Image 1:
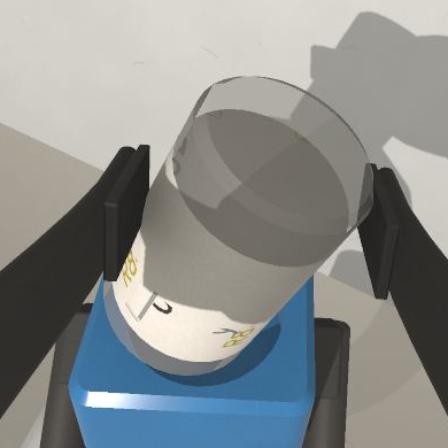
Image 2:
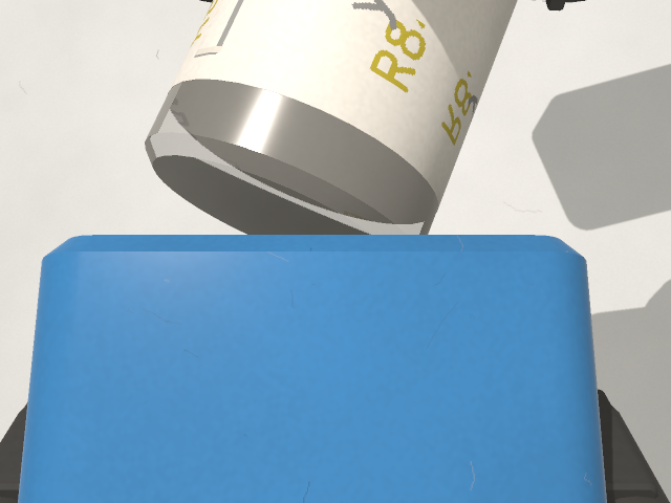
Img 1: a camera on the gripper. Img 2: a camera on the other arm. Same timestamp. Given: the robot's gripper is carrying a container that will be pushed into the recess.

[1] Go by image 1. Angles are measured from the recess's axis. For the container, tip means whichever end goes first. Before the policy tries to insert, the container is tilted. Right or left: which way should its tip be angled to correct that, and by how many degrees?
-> Right, 21 degrees

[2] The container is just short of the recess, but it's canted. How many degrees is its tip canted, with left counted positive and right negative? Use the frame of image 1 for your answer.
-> +21°

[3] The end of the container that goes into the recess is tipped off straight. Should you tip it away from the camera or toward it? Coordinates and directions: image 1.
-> toward

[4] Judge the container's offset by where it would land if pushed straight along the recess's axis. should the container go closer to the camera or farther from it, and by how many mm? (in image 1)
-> farther from the camera, 1.2 mm

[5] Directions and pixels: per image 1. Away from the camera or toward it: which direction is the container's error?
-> Toward the camera.

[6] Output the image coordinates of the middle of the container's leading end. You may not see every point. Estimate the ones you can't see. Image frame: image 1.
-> (180, 298)

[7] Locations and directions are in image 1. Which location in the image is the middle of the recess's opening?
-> (207, 309)

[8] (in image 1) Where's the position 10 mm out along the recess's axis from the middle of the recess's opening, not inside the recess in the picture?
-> (207, 287)

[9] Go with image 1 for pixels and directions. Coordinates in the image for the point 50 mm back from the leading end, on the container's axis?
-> (266, 179)

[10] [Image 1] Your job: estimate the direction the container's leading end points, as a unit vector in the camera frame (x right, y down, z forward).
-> [-0.47, 0.68, 0.56]

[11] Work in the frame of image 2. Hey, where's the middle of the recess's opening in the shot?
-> (323, 278)

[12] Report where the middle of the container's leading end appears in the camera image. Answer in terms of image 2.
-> (276, 220)

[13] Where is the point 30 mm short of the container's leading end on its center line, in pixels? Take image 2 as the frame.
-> (355, 36)

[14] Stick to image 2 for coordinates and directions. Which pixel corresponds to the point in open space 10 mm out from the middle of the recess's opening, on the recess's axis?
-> (324, 209)

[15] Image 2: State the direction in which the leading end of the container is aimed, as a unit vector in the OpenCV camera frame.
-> [-0.37, 0.91, -0.21]

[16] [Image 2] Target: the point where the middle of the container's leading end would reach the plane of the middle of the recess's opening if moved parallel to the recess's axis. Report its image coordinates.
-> (274, 275)

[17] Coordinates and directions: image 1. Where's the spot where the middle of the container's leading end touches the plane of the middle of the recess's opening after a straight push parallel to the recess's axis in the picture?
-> (181, 315)
